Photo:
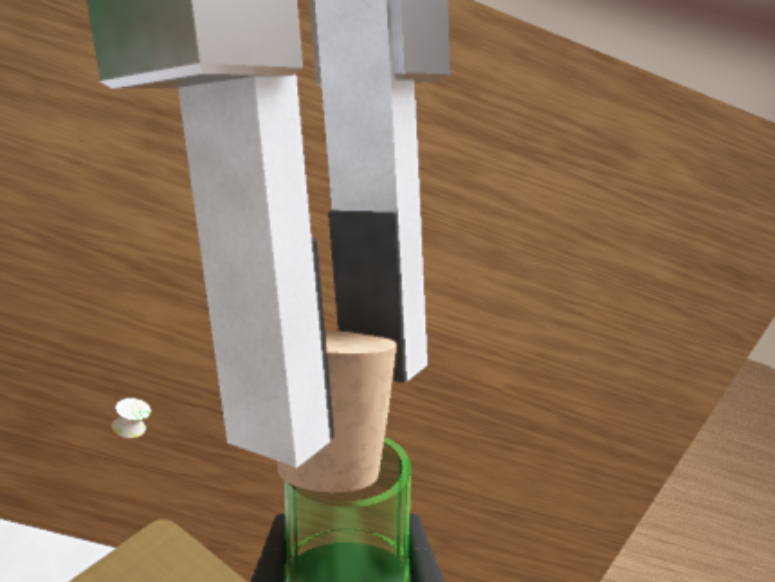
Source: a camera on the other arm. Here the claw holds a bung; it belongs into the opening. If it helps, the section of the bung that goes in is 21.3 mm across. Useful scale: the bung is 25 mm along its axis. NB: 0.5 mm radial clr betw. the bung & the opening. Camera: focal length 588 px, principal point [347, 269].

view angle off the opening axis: 55°
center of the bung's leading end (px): [328, 470]
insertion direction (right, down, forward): [0.00, 0.96, 0.29]
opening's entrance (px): [347, 464]
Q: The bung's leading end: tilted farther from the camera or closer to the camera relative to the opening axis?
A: closer
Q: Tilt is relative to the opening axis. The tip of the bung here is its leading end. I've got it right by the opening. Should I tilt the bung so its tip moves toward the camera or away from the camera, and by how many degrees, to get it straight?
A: Tip away from the camera, 14°
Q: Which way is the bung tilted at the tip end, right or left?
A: Left
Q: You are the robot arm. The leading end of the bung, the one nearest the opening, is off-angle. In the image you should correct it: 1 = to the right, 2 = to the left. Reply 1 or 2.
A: 1
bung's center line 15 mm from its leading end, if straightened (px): [327, 400]
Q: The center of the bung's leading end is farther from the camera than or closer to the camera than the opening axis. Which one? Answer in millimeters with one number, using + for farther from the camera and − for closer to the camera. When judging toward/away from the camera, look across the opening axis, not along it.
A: -5
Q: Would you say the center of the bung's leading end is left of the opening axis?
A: yes
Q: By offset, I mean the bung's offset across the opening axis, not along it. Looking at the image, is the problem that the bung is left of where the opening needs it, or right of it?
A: It's left of it.
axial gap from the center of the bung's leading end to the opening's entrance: 2 mm
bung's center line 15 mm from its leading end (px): [332, 393]
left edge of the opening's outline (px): [292, 464]
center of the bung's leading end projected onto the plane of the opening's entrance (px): [328, 481]
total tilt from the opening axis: 14°
